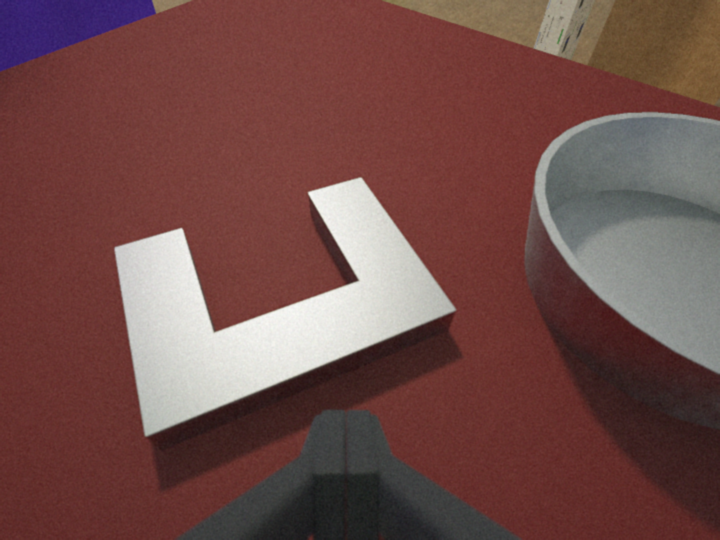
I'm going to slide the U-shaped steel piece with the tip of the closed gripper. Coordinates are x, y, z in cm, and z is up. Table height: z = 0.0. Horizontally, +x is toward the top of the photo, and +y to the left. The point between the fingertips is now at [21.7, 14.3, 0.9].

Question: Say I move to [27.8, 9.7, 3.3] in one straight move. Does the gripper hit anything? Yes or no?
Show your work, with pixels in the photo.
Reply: Path of the gripper's tip: [346, 436] to [484, 232]
Height above the table: 0.9 cm to 3.3 cm
Nothing is in the way.
Answer: No
